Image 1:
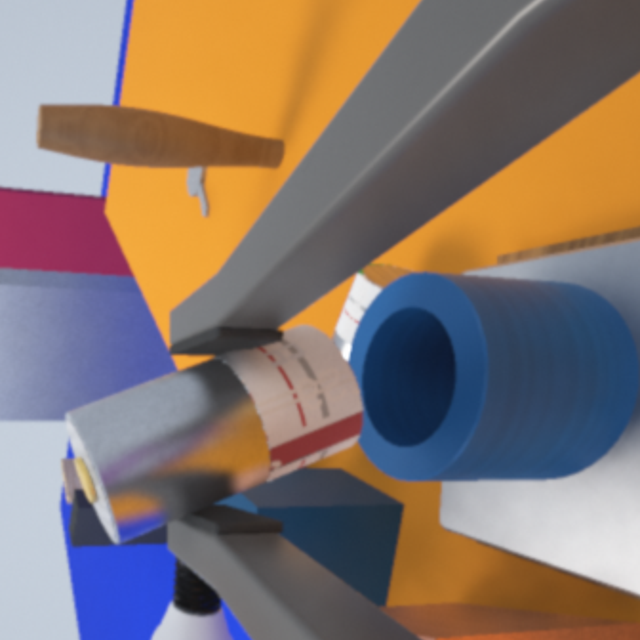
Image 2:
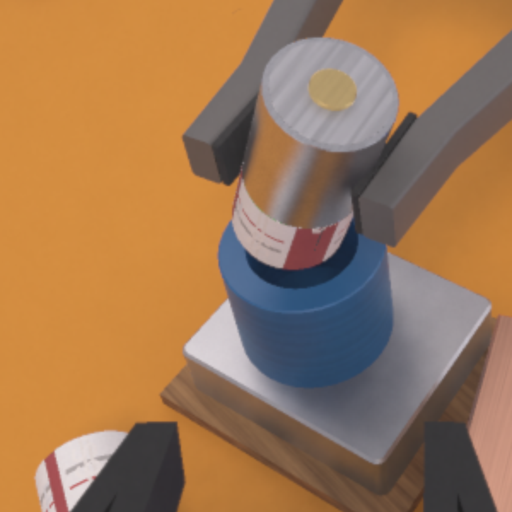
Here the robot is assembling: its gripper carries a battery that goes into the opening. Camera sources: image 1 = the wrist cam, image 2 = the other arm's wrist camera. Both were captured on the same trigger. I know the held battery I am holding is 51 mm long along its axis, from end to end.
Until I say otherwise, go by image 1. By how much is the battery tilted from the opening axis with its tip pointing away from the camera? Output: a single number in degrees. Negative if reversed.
-1
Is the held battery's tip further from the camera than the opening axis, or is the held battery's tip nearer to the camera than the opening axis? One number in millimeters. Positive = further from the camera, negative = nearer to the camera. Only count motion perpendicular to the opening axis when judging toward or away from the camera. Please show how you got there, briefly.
Image 1: tip at [322, 386], opening at [404, 377]
Image 2: tip at [289, 218], opening at [301, 243]
Let g be the gap along the axis, d the offset away from image 1's camera, and s the offset downward in image 1
s ≈ 2.2 mm
In image 1 it looks 14.8 mm out along the axis: 0.79 g + 0.61 d - 0.01 s = 14.8
In image 2 it looks 6.1 mm out along the axis: 0.65 g - 0.54 d - 0.53 s = 6.1
Solving: g = 15.1 mm, d = 4.7 mm
Answer: 4.7
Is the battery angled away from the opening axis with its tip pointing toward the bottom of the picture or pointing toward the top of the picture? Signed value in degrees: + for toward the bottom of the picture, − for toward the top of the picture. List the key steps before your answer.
Tip at [322, 386]
50 mm back along its center line: [89, 478]
If it were straight, that would be at [74, 380]
The difference has a component of 99.0 px toward the bottom of the picture
At about 5.45 px/mm, that's 99.0 / 5.45 = 18.2 mm
Its rear end leans asin(18.2 / 50) = 21° that way, so its tip points toward the top of the picture
Answer: -21
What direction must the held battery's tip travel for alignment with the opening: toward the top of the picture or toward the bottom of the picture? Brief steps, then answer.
Tip at [322, 386], opening at [404, 377]
Gap along the axis ≈ 15.1 mm
Pushed straight in, it lands at [388, 388]
Its miss has a component of 11.0 px toward the bottom of the picture
Scale that way ≈ 5.0 px/mm
Offset = 11.0 / 5.0 = 2.2 mm
Answer: Up
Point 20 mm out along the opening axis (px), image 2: [290, 187]
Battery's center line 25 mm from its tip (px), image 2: [308, 161]
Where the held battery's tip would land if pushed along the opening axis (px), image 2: [297, 259]
